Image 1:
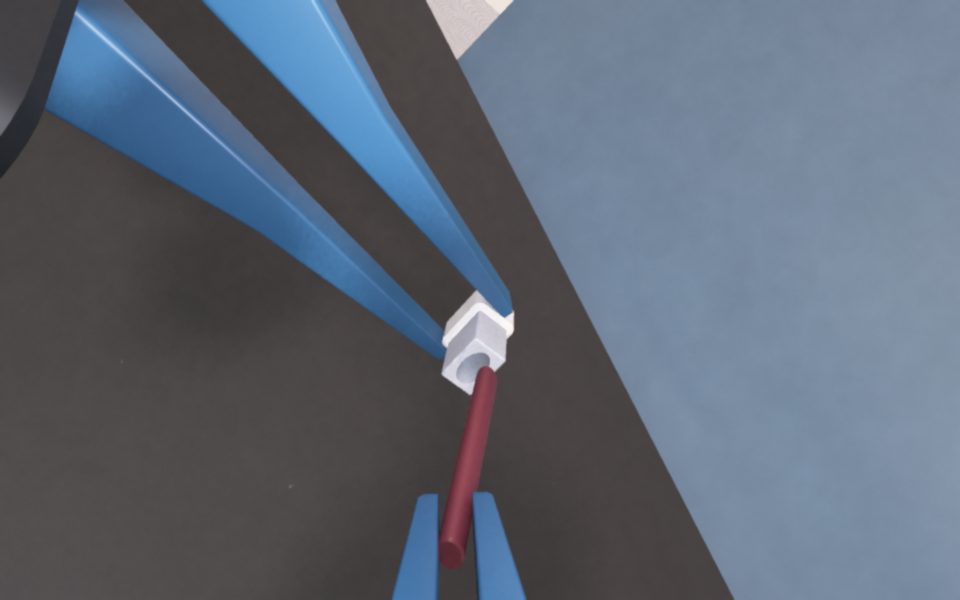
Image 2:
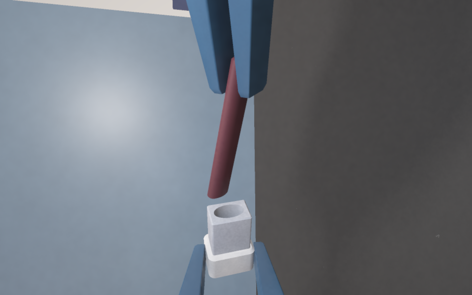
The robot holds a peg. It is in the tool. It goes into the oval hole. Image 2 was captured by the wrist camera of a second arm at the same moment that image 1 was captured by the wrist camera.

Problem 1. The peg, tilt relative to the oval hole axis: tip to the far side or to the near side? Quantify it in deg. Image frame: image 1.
Near side, 10°
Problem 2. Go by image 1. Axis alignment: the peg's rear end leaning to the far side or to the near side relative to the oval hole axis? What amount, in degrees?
Far side, 10°
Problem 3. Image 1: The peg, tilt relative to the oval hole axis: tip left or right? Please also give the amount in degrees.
Right, 4°
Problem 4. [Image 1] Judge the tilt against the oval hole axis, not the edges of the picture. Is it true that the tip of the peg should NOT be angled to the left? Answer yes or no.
no
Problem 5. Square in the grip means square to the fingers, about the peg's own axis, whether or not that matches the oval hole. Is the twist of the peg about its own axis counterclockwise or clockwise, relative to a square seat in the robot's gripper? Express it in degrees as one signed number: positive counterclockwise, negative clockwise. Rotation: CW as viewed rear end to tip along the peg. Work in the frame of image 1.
1
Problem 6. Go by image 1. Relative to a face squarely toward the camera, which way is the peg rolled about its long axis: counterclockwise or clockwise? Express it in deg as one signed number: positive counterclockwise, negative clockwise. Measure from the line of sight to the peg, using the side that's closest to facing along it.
9
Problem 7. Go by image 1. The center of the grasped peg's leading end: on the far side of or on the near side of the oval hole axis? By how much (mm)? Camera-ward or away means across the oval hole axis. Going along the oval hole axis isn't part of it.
Near side, 1.6 mm
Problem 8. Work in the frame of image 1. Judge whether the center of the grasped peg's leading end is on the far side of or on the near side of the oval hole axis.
Near side
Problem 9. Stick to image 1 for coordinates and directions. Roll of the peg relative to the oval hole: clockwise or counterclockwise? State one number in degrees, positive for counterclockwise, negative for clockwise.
39
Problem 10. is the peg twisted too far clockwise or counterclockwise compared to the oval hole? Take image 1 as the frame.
counterclockwise
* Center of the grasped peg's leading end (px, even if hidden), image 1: (486,379)
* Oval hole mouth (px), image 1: (473,368)
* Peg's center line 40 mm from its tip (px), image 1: (450,550)
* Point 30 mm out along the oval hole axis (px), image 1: (460,458)
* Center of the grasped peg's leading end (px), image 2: (217,193)
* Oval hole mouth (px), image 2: (229,211)
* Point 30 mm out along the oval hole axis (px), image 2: (229,125)
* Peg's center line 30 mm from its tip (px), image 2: (236,99)
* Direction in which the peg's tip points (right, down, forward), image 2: [-0.18, 0.88, 0.43]
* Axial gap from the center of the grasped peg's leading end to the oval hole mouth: 6.3 mm
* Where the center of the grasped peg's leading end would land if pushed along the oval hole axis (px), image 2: (217,208)
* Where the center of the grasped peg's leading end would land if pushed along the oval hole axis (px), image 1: (488,363)
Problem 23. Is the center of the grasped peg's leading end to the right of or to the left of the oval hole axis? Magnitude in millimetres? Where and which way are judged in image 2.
Left, 3.5 mm
